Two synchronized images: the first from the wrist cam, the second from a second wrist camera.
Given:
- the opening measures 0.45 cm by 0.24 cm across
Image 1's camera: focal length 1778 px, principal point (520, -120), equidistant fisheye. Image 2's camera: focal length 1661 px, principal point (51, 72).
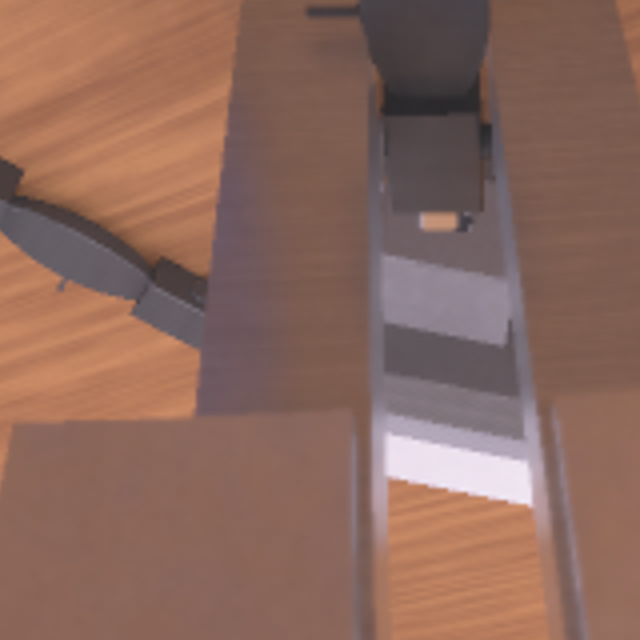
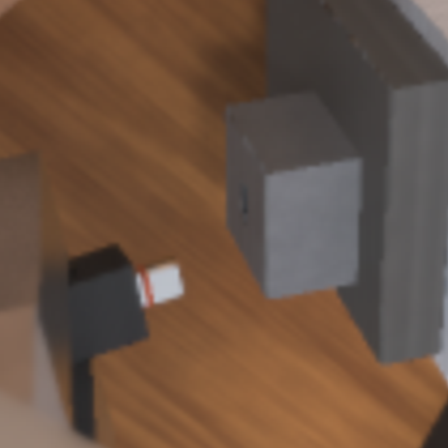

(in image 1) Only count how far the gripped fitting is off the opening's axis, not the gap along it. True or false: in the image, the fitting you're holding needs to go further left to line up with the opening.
False
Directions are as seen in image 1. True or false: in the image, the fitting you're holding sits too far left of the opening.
True
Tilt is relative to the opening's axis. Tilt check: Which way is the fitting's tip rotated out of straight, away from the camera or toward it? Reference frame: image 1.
The tip is rotated 5° away from the camera.
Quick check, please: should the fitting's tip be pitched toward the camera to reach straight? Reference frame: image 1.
Yes
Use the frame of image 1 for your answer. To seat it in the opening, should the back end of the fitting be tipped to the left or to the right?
right
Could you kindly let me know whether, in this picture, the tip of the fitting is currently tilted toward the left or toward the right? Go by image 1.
The tip is tilted toward the right.
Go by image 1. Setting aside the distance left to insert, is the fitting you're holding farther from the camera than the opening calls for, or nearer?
Nearer
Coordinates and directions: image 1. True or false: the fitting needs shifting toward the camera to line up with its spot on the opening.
False
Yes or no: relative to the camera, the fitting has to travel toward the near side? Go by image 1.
No
